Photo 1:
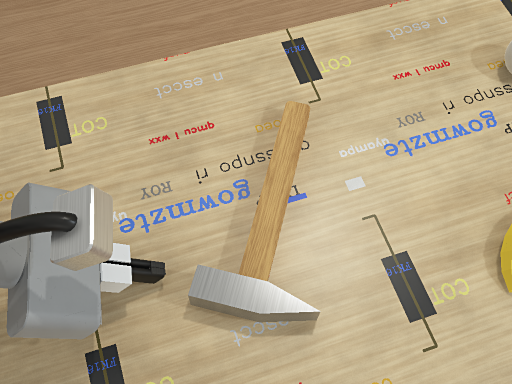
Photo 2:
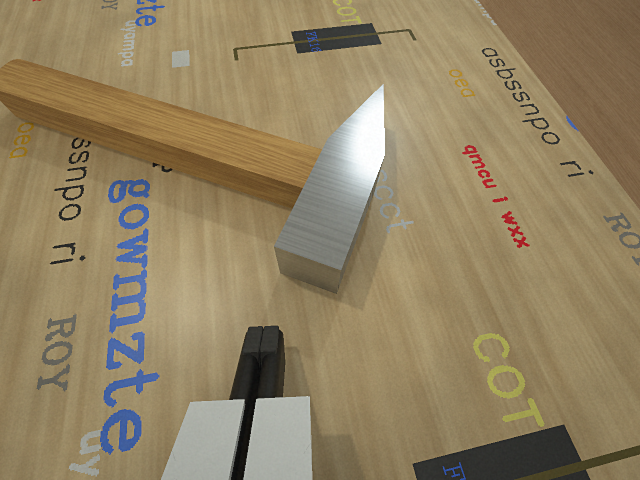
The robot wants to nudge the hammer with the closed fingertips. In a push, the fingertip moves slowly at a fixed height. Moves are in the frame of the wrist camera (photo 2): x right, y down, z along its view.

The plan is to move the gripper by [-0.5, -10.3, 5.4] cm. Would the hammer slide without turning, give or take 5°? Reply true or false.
false
